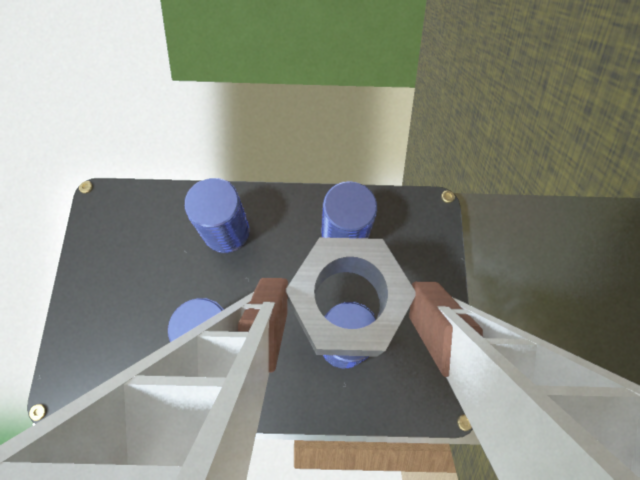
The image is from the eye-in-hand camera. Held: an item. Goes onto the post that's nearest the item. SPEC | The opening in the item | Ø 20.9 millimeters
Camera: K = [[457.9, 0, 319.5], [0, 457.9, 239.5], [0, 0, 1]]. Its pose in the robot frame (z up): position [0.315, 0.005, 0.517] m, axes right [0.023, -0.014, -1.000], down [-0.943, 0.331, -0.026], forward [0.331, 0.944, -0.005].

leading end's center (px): (346, 303)
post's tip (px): (350, 331)
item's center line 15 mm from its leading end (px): (350, 293)
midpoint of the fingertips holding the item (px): (349, 299)
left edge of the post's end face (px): (322, 331)
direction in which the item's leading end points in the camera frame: [-0.01, 0.33, 0.94]

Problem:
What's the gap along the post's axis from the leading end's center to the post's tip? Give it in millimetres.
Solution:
Can't tell exactly from nearly end-on: about 2 to 19 mm. A look from the side would settle it.
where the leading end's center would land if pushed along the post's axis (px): (345, 307)
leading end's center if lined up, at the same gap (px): (351, 328)

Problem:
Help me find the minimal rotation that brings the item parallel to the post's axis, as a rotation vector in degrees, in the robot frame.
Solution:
[0, 0, 0]

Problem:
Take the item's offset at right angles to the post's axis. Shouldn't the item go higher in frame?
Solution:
No

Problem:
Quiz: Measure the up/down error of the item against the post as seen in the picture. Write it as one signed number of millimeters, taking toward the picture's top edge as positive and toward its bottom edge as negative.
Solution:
+7.7 mm

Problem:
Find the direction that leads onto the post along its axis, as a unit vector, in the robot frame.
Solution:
[0.00, 1.00, 0.00]

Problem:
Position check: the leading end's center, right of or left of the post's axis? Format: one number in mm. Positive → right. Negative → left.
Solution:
-1.4

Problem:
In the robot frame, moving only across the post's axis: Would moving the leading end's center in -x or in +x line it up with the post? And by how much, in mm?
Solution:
-x, 7.6 mm
